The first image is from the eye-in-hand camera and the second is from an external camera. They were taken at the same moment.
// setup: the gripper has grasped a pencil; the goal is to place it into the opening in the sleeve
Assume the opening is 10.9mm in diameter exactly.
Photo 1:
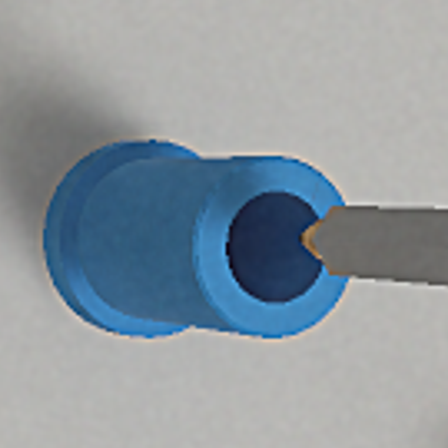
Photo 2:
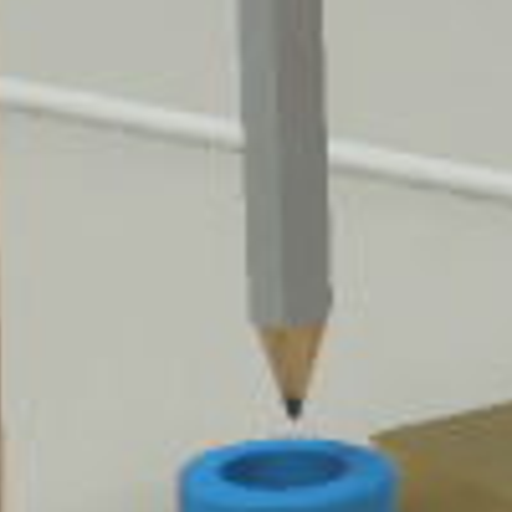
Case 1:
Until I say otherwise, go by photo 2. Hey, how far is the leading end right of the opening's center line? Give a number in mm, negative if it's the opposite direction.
1.0
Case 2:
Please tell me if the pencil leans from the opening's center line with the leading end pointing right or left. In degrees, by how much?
0 degrees
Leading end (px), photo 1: (302, 237)
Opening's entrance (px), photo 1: (276, 247)
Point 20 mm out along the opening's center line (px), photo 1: (380, 254)
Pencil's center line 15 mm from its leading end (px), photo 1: (381, 242)
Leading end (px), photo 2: (293, 418)
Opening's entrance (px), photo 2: (283, 469)
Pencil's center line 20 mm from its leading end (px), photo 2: (286, 184)
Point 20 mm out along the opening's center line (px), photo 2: (276, 236)
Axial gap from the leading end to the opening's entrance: 4.5 mm
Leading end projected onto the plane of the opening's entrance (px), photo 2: (295, 471)
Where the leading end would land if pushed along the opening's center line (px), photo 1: (280, 236)
